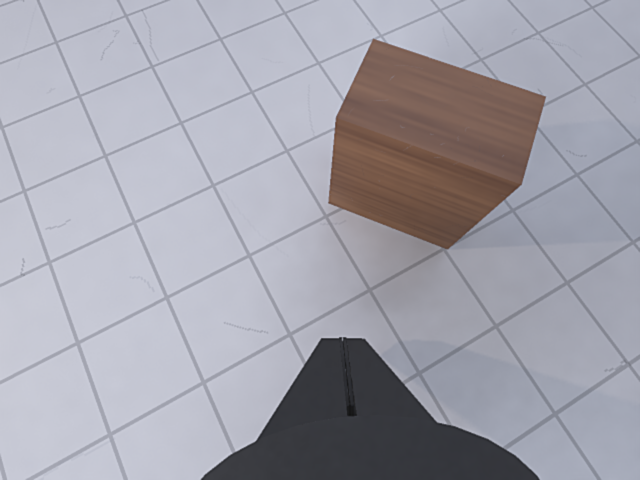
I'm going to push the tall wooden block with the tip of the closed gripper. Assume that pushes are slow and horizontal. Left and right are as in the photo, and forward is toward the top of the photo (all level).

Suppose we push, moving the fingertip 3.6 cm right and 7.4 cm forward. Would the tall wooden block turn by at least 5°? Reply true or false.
true
